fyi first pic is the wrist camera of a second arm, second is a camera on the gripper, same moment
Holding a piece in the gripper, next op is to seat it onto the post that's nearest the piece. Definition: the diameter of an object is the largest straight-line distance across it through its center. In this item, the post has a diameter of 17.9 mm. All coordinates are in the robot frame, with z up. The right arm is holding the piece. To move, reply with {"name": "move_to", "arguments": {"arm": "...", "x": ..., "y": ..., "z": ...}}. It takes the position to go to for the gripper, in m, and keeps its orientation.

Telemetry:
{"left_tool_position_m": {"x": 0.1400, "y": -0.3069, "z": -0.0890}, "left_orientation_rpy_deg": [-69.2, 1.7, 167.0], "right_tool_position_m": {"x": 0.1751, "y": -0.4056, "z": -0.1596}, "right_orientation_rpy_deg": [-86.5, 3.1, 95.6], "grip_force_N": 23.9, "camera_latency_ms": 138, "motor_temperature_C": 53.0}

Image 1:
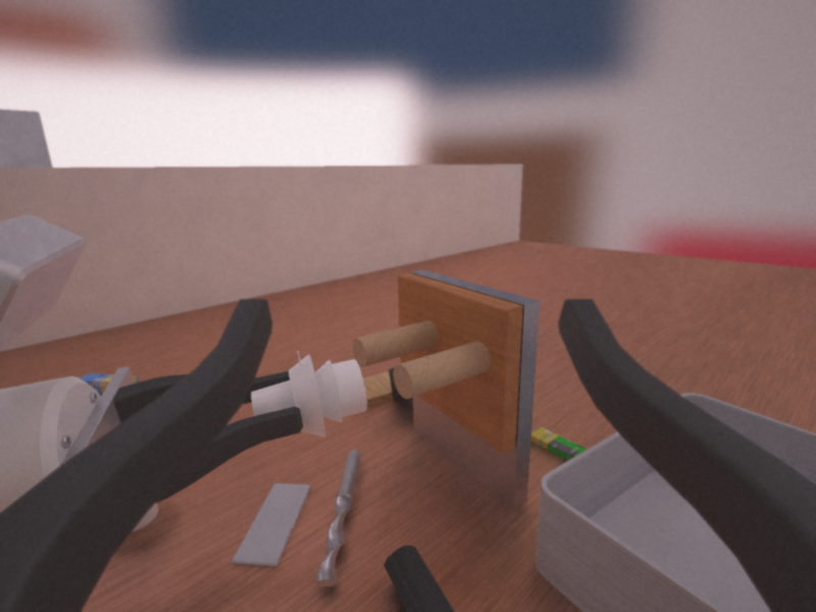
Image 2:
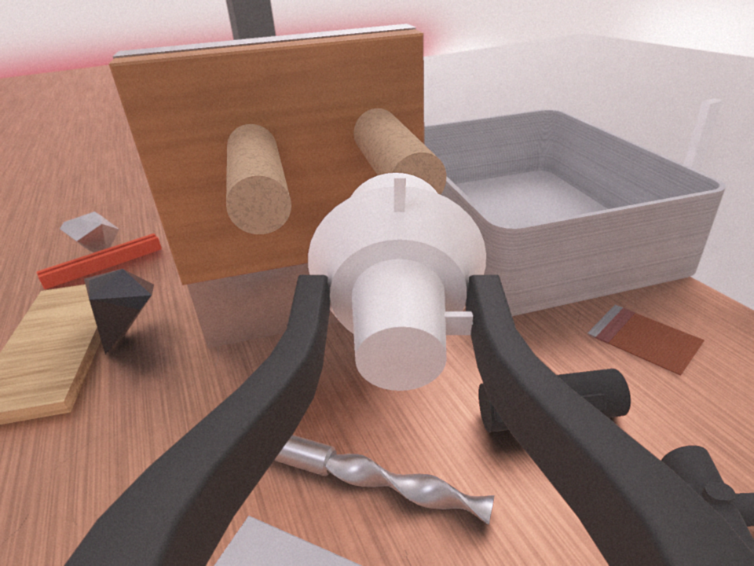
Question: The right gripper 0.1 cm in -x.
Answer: {"name": "move_to", "arguments": {"arm": "right", "x": 0.1741, "y": -0.4056, "z": -0.1596}}
